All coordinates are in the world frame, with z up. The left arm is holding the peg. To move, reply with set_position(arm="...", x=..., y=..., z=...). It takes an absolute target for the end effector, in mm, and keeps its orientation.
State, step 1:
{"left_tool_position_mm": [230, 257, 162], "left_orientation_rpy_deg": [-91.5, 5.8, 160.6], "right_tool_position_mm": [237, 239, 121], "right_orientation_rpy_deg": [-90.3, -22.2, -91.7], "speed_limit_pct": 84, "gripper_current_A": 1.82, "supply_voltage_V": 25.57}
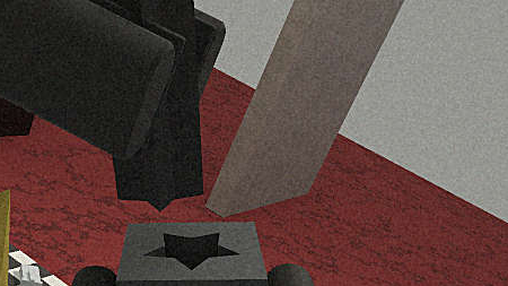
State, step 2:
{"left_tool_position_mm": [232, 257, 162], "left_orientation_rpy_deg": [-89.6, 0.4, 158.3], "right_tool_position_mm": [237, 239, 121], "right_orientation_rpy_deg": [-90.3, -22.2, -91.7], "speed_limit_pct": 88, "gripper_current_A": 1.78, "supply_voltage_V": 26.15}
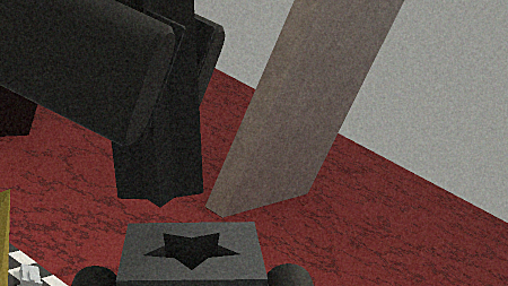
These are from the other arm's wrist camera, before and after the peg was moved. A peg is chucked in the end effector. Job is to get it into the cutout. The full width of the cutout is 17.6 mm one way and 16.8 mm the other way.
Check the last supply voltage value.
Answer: 26.15 V
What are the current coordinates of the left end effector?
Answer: [232, 257, 162]
